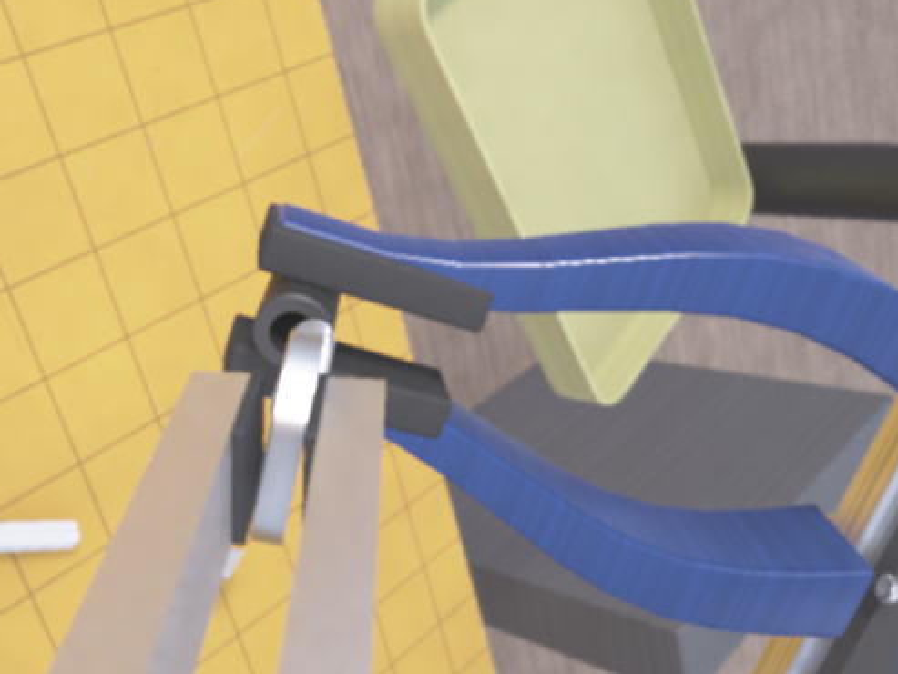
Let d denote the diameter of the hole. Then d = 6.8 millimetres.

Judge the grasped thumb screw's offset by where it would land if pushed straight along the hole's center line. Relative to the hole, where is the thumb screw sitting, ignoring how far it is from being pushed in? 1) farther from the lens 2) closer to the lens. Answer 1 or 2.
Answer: 2
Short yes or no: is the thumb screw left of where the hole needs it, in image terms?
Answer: No
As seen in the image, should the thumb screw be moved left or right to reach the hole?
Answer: Left
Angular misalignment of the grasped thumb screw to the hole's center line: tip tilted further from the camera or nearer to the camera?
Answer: Further
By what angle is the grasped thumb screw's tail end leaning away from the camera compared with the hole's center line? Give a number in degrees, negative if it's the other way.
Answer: -3
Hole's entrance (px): (292, 333)
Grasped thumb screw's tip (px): (314, 338)
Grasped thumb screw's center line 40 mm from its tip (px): (285, 446)
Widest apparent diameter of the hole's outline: 47 px
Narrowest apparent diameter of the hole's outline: 44 px
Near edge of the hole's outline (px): (297, 312)
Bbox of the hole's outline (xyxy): [268, 311, 316, 355]
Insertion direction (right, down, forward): [-0.03, -0.36, 0.93]
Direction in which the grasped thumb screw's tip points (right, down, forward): [-0.03, -0.31, 0.95]
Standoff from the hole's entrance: 0.33 cm
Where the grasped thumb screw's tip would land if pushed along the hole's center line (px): (315, 330)
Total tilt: 3°
